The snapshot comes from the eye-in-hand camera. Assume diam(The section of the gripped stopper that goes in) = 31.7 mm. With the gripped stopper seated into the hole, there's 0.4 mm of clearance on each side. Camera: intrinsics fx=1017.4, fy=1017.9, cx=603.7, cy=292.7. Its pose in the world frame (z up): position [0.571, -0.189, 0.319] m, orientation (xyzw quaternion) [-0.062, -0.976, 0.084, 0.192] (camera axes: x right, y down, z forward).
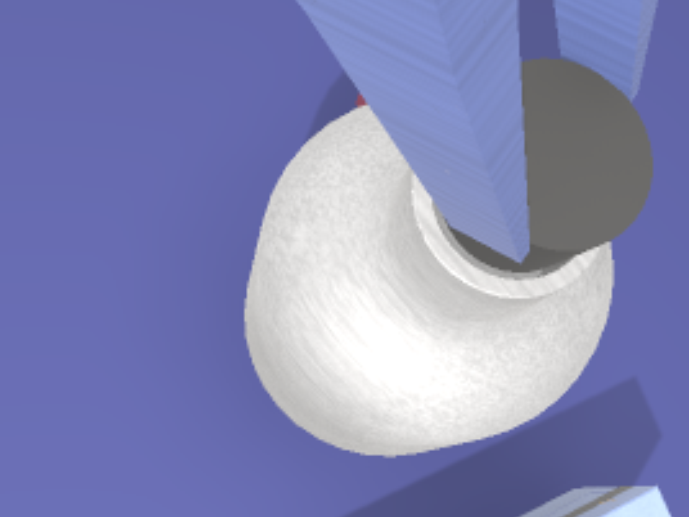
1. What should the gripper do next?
It's lined up and straight, so push it straight in.
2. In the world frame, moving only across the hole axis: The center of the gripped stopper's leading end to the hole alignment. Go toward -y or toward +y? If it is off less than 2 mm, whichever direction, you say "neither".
neither
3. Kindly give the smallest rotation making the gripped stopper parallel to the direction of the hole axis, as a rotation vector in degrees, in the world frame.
[0, 0, 0]
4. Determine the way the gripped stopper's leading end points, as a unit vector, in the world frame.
[0.00, 0.00, -1.00]
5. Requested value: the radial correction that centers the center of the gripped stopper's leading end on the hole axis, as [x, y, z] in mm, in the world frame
[-0.2, -0.2, 0.0]
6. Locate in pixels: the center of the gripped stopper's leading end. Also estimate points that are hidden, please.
[515, 197]
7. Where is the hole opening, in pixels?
[514, 197]
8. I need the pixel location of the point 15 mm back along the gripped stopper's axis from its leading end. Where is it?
[539, 174]
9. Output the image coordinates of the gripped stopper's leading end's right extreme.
[587, 205]
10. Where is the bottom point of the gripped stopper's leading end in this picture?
[514, 272]
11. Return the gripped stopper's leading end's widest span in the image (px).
155
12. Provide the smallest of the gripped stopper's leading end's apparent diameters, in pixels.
141
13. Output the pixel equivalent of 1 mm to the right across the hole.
5.0
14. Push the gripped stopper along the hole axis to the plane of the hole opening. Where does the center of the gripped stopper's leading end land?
[513, 198]
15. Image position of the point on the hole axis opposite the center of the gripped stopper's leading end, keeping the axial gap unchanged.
[516, 195]
